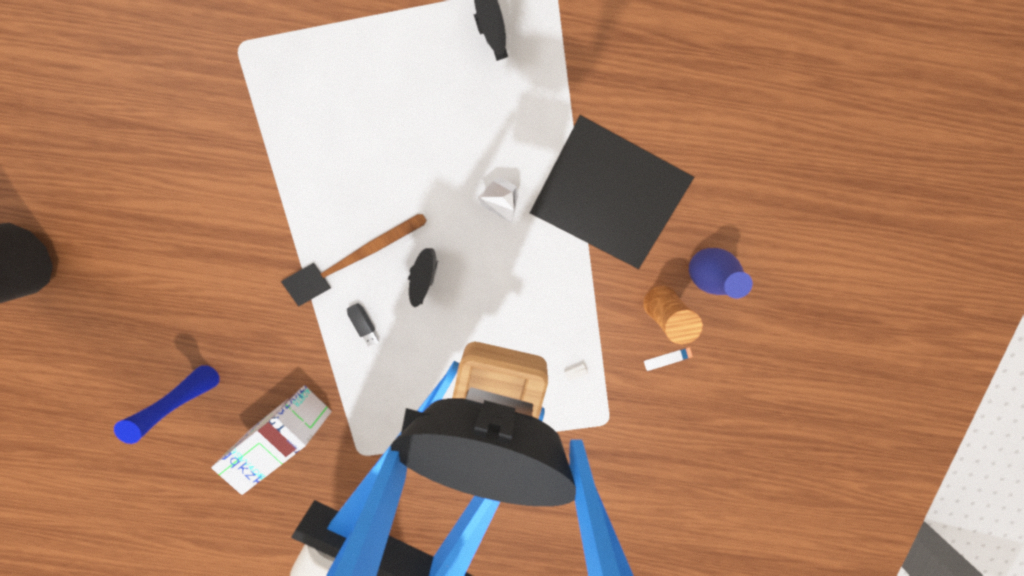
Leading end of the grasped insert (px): (496, 414)
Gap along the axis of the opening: 27.1 mm
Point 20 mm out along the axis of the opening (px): (491, 418)

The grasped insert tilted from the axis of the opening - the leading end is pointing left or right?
Right

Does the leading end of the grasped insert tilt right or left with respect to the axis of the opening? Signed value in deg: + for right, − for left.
+3.4

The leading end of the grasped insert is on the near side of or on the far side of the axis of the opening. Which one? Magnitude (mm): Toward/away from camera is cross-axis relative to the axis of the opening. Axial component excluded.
Near side, 6.6 mm

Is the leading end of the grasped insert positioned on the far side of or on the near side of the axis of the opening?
Near side

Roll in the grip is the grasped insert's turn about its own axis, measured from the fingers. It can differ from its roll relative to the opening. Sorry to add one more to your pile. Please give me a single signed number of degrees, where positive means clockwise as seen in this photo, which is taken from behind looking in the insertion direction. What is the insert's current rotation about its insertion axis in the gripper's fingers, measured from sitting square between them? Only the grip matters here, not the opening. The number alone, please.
13.5

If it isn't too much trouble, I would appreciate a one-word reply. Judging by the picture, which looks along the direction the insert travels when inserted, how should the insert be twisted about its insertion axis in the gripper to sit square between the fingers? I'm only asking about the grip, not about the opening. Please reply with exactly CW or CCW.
CCW

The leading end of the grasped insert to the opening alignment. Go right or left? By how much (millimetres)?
Left, 1.9 mm
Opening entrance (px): (495, 391)
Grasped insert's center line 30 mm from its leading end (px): (484, 468)

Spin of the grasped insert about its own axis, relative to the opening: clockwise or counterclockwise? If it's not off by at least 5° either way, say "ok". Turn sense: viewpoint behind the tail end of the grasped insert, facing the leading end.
ok
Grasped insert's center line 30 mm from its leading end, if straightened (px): (489, 470)
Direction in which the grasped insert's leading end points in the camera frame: [0.09, -0.25, 0.97]

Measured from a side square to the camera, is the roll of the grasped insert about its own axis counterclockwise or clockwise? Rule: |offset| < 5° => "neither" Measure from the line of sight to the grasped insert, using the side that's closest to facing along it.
neither
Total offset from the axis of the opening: 6.9 mm
